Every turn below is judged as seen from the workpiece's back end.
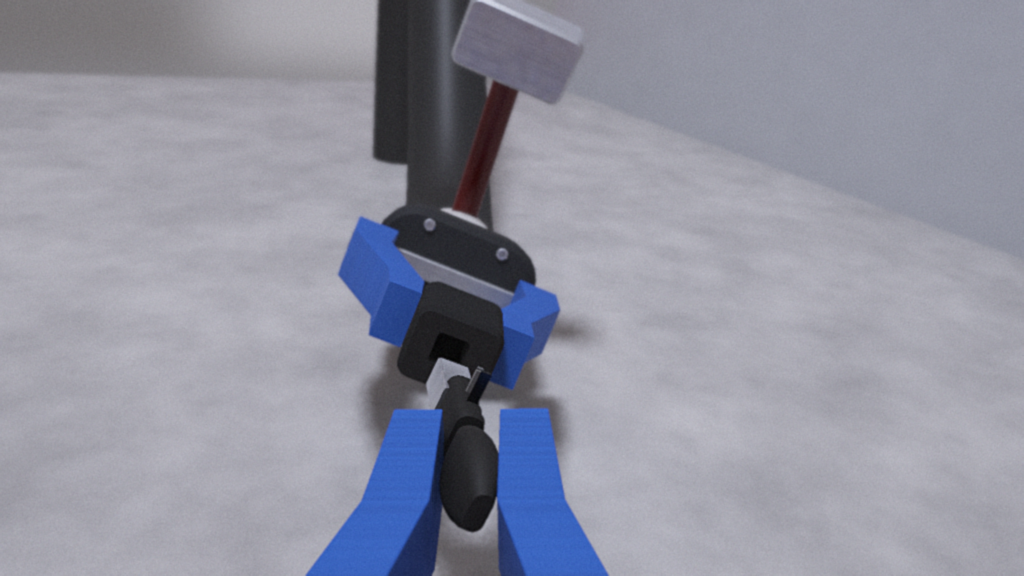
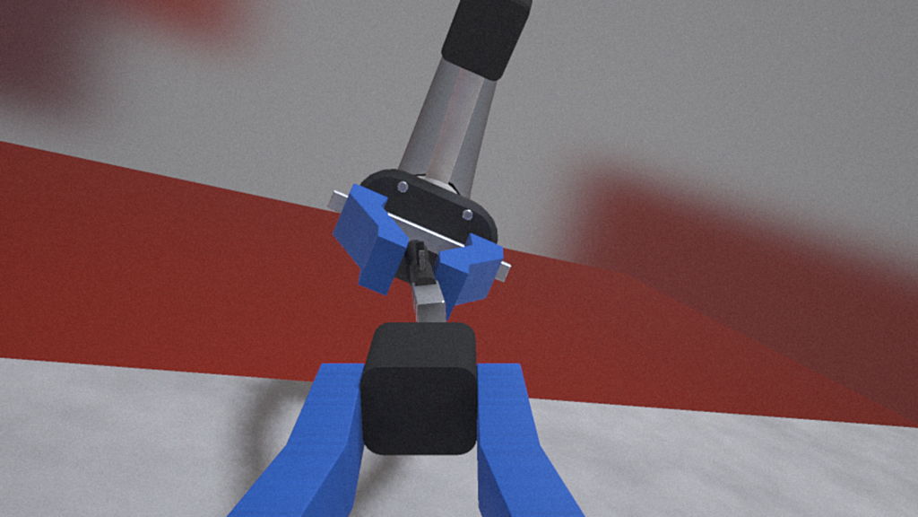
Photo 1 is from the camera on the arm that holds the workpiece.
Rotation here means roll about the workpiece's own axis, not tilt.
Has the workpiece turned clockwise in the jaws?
Yes
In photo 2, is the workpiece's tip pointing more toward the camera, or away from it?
Toward
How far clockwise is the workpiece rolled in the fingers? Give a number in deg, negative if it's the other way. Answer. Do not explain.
27
